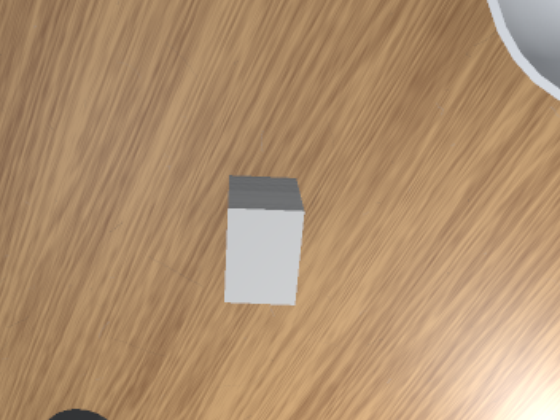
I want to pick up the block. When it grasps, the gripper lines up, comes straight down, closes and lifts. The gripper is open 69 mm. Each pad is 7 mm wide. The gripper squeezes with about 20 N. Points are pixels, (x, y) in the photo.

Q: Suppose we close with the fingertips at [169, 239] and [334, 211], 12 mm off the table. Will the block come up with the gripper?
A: Yes.
